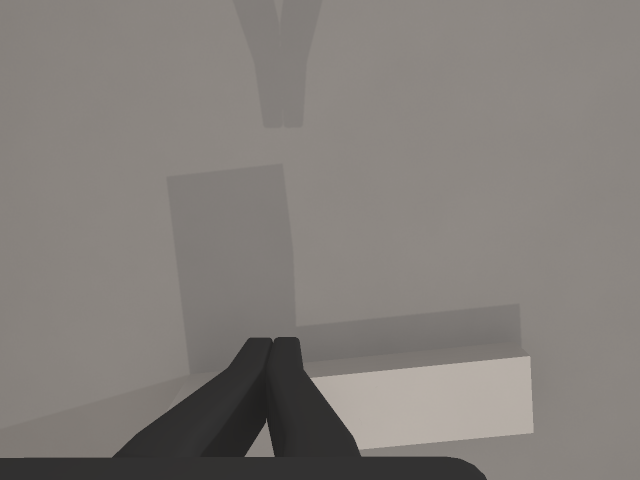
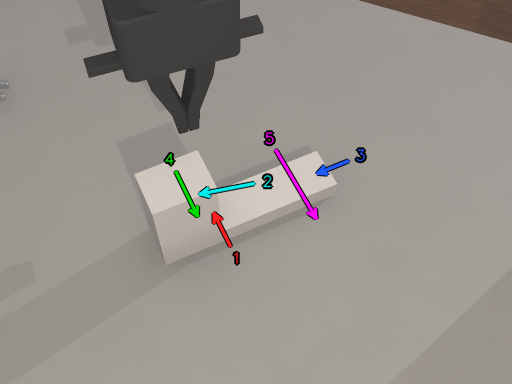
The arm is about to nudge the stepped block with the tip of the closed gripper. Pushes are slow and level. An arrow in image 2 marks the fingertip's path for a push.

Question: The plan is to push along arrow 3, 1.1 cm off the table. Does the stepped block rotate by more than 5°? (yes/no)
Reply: no
